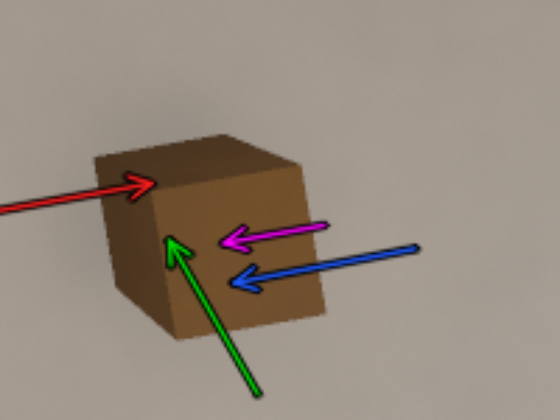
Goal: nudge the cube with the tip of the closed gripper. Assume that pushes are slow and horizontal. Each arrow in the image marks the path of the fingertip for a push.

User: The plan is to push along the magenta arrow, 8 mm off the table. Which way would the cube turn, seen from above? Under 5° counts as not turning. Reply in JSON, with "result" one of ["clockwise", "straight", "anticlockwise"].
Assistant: {"result": "clockwise"}
